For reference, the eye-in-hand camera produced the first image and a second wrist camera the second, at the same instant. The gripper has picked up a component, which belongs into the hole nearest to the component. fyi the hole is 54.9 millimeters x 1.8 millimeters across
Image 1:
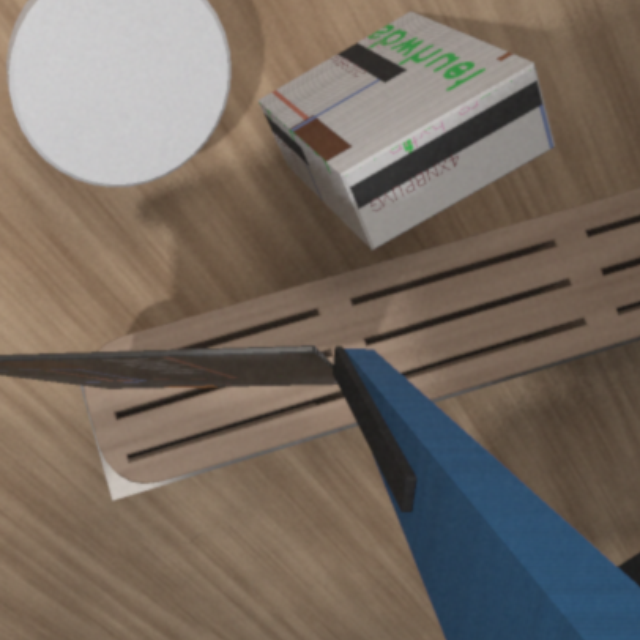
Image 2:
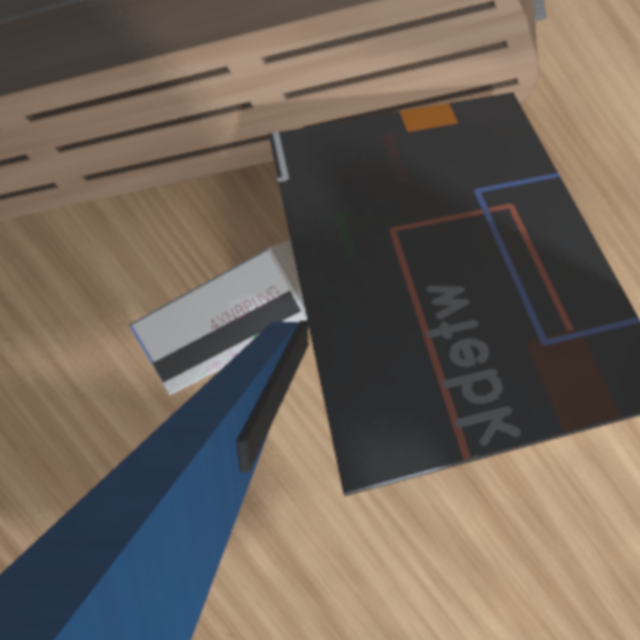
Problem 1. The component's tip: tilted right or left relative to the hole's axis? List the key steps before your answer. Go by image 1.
Tip at (225, 385)
50 mm back along its center line: (169, 371)
If it were straight, that would be at (257, 350)
The difference has a component of 87.0 px left
At about 6.02 px/mm, that's 87.0 / 6.02 = 14.5 mm
Its rear end leans asin(14.5 / 50) = 17° that way, so its tip points right
So: right
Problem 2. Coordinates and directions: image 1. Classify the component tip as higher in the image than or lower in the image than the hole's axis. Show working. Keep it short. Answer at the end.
Tip at (225, 385), hole at (225, 383)
Gap along the axis ≈ 17.2 mm
Pushed straight in, it lands at (217, 393)
Its miss has a component of 9.8 px down in the image
Scale that way ≈ 4.13 px/mm
Offset = 9.8 / 4.13 = 2.4 mm
So: lower
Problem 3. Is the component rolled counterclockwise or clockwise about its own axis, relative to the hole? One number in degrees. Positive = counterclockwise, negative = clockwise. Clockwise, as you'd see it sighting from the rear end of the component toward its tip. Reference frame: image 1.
-17
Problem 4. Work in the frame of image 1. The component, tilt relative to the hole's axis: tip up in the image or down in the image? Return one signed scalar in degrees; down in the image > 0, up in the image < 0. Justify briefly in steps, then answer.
Tip at (225, 385)
50 mm back along its center line: (169, 371)
If it were straight, that would be at (257, 350)
The difference has a component of 20.0 px down in the image
At about 5.98 px/mm, that's 20.0 / 5.98 = 3.3 mm
Its rear end leans asin(3.3 / 50) = 4° that way, so its tip points up in the image
So: -4
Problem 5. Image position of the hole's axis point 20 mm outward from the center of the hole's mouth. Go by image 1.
(235, 372)
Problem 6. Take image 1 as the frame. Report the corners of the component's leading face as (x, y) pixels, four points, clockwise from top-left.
(114, 385), (342, 380), (342, 384), (114, 389)
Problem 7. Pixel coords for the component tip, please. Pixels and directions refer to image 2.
(394, 113)
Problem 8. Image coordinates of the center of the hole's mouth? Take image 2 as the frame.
(392, 72)
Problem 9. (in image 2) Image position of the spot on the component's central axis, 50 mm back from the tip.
(457, 276)
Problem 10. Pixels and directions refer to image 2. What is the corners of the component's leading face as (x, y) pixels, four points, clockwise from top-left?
(274, 131), (507, 92), (507, 95), (275, 135)
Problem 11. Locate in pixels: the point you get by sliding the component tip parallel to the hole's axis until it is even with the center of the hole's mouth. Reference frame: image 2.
(399, 63)
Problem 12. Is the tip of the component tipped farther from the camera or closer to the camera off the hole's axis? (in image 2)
farther
